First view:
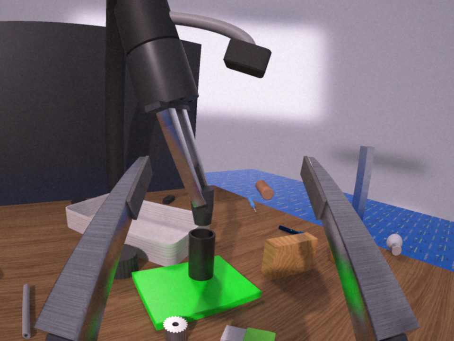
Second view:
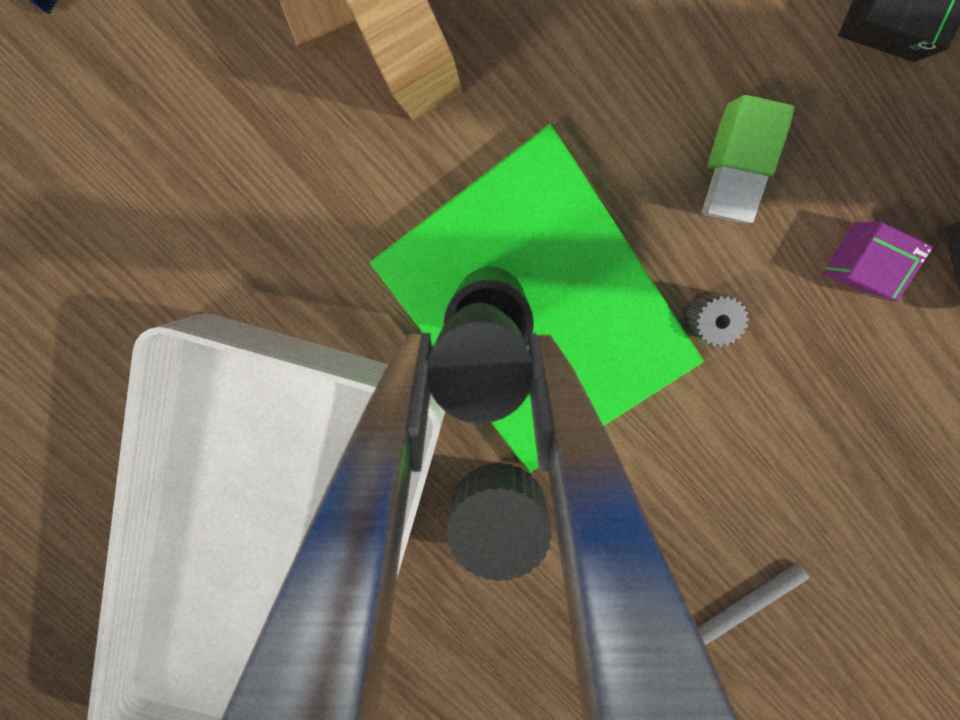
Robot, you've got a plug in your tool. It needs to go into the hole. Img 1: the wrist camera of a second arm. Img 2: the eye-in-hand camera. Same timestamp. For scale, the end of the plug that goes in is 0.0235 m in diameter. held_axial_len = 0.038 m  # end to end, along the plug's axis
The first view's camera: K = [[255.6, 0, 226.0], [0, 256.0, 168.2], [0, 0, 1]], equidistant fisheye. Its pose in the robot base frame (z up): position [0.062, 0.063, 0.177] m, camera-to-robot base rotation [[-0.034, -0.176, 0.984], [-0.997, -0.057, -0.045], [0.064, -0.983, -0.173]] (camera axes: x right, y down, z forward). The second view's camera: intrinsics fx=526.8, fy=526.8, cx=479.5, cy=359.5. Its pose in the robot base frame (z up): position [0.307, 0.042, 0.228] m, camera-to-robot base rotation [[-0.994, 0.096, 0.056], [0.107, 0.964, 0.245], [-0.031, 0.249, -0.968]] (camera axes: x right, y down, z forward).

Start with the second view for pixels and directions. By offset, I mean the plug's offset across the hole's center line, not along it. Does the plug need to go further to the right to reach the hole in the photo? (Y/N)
Y
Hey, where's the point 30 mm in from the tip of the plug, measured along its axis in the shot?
[479, 363]
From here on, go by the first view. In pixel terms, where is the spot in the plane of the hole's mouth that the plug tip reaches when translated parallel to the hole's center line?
[202, 232]
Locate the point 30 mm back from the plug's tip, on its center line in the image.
[202, 195]
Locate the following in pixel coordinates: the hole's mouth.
[202, 233]
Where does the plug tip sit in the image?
[202, 222]
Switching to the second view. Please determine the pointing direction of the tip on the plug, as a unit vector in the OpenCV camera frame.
[0.00, -0.31, 0.95]
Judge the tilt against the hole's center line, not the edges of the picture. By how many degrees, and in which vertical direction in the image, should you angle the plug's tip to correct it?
3° down
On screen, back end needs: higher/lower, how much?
Higher, 3°
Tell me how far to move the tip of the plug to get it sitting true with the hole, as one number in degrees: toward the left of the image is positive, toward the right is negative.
-2°
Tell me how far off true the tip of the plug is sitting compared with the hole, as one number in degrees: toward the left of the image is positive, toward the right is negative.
2°
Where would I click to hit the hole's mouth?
[488, 325]
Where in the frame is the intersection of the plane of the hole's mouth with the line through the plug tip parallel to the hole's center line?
[481, 325]
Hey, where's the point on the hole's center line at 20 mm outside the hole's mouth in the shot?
[487, 338]
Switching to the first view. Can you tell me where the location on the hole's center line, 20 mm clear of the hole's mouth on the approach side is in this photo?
[202, 216]
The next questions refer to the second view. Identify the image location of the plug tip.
[479, 332]
